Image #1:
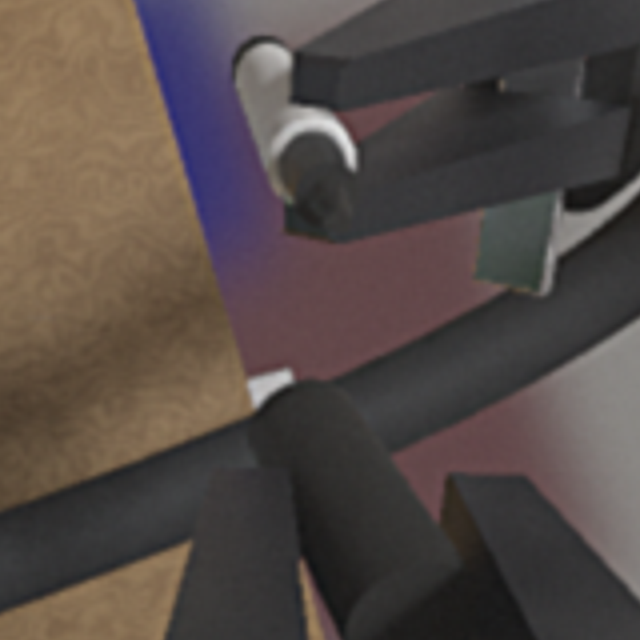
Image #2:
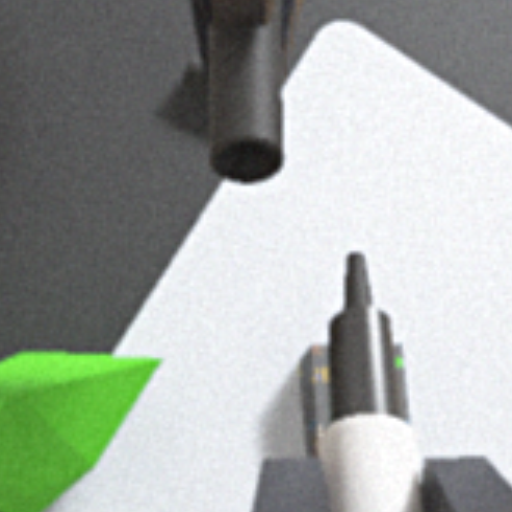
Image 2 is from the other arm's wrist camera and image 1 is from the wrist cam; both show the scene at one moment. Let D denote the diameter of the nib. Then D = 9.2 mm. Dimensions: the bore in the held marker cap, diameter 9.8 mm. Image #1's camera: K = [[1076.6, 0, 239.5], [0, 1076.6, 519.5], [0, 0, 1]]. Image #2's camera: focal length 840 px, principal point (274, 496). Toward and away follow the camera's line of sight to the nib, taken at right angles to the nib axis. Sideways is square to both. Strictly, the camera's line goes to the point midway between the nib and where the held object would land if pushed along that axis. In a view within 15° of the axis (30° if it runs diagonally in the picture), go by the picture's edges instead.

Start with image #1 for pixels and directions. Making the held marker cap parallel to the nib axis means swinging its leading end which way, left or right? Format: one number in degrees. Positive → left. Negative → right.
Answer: -8

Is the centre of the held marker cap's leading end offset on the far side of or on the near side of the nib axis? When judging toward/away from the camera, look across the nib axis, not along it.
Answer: Far side

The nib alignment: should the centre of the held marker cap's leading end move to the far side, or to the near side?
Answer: Near side

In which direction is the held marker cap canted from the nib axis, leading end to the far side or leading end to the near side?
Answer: Near side

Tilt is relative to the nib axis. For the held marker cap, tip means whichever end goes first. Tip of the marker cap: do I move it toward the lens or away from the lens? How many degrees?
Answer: Away from the lens, 4°
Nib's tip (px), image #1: (340, 221)
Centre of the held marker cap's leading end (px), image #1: (302, 429)
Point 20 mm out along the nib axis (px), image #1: (370, 280)
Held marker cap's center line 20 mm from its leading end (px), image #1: (362, 533)
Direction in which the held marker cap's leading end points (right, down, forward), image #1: [-0.22, -0.52, 0.82]
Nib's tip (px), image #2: (355, 257)
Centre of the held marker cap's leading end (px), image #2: (247, 162)
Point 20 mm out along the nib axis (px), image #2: (348, 145)
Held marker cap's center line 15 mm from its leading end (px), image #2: (245, 79)
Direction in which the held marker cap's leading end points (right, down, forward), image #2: [0.02, 0.97, -0.25]
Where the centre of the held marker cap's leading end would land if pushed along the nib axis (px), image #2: (246, 287)
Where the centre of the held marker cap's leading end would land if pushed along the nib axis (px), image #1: (279, 343)
